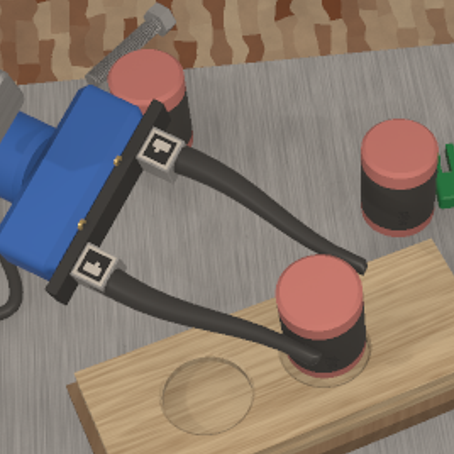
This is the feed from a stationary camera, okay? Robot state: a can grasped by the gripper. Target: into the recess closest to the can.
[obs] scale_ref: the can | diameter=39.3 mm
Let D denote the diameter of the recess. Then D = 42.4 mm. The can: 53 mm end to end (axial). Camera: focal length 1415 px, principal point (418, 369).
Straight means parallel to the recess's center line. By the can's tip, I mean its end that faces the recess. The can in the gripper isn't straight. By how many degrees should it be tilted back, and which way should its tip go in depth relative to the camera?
5°, tip toward the camera
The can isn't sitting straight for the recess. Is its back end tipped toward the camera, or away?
Toward
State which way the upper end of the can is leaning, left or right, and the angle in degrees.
Left, 2 degrees
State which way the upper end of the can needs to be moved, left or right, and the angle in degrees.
Right, 2 degrees
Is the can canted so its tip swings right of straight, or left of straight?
Right
